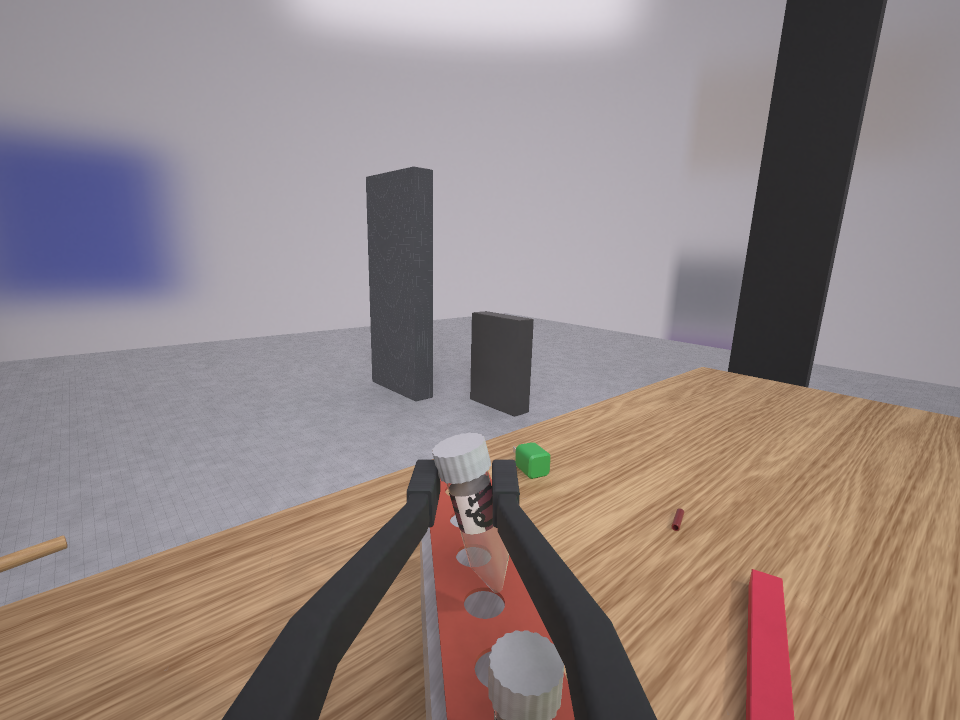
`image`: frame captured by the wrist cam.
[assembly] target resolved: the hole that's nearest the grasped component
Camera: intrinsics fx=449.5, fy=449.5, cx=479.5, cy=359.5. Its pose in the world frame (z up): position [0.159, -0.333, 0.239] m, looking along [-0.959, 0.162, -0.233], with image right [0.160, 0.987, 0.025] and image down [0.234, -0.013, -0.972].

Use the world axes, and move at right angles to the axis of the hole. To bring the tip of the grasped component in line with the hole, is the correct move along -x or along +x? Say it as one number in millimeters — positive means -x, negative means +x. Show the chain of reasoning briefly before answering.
Move right ≈ -5.3 mm, along [0.21, 0.98, 0.00]
Move to the far side ≈ 5.6 mm, along [-0.98, 0.21, 0.00]
x: -5.3 × 0.21 + 5.6 × -0.98 = -6.6 mm
Answer: 6.6

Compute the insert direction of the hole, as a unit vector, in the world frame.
[0.00, 0.00, -1.00]

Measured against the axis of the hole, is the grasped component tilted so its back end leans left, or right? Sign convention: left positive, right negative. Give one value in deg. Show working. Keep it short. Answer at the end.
Tip at (497, 589)
50 mm back along its center line: (467, 479)
If it were straight, that would be at (502, 476)
The difference has a component of 34.3 px left
At about 2.63 px/mm, that's 34.3 / 2.63 = 13.0 mm
Its back end leans asin(13.0 / 50) = 15° that way, so its tip points right
Answer: 15

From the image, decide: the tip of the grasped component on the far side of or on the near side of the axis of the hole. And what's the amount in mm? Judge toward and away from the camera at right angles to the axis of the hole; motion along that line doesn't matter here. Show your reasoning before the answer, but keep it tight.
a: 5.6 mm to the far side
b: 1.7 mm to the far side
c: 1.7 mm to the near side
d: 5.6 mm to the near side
Tip at (497, 589), hole at (484, 602)
Gap along the axis ≈ 11.7 mm
Pushed straight in, it lands at (496, 613)
Its miss has a component of 10.3 px to the near side
Scale that way ≈ 1.84 px/mm
Offset = 10.3 / 1.84 = 5.6 mm
Answer: d

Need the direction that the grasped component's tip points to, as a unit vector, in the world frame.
[0.05, 0.26, -0.97]

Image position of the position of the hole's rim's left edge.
(463, 601)

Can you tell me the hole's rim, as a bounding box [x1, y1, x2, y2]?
[463, 587, 504, 618]

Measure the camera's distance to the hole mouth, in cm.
21.6 cm

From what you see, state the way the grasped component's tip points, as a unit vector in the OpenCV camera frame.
[0.24, 0.95, 0.22]

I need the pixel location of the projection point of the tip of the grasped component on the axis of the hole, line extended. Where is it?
(485, 578)
